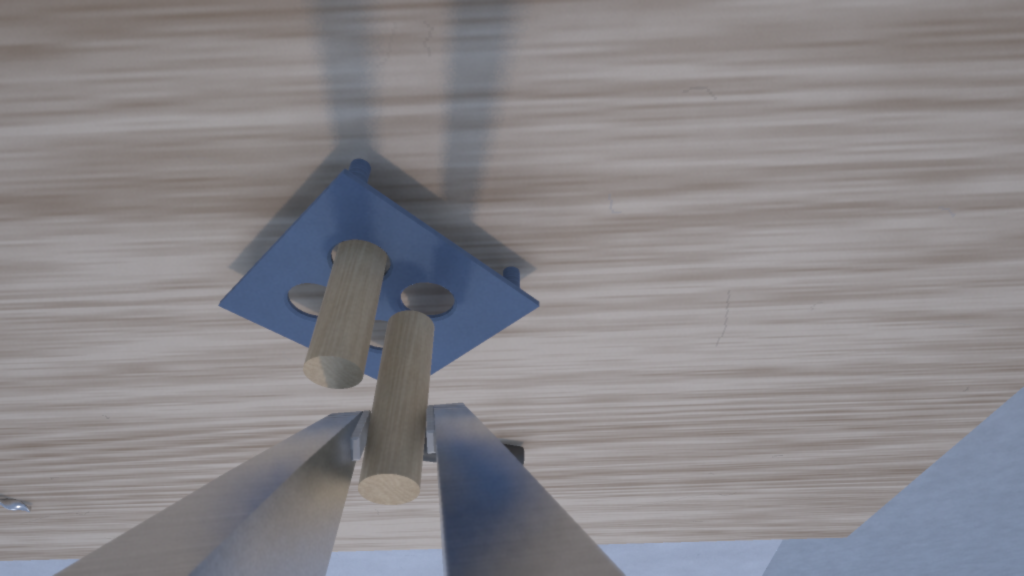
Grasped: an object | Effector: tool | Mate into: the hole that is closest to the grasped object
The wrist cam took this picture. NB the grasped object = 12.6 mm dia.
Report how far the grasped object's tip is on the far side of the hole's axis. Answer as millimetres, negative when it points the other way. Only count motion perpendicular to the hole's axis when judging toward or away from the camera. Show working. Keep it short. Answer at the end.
Tip at (410, 327), hole at (427, 302)
Gap along the axis ≈ 7.6 mm
Pushed straight in, it lands at (413, 305)
Its miss has a component of 4.5 px farther from the camera
Scale that way ≈ 2.35 px/mm
Offset = 4.5 / 2.35 = 1.9 mm
So: +1.9
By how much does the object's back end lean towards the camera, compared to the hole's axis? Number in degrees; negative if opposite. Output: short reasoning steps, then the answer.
Tip at (410, 327)
30 mm back along its center line: (398, 421)
If it were straight, that would be at (396, 428)
The difference has a component of 6.8 px closer to the camera
At about 2.14 px/mm, that's 6.8 / 2.14 = 3.2 mm
Its back end leans asin(3.2 / 30) = 6° that way, so its tip points farther from the camera
So: +6
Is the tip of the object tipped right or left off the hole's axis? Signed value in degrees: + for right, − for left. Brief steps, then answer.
Tip at (410, 327)
30 mm back along its center line: (398, 421)
If it were straight, that would be at (396, 428)
The difference has a component of 0.9 px right
At about 4.42 px/mm, that's 0.9 / 4.42 = 0.2 mm
Its back end leans asin(0.2 / 30) = 0° that way
So: 0
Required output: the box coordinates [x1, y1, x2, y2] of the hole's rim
[399, 284, 454, 319]
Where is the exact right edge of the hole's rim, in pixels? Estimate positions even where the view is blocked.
(454, 306)
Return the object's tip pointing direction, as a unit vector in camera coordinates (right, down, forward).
[-0.04, -0.66, 0.75]
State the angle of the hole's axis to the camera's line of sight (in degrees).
49 deg
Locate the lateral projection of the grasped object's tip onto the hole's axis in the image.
(424, 324)
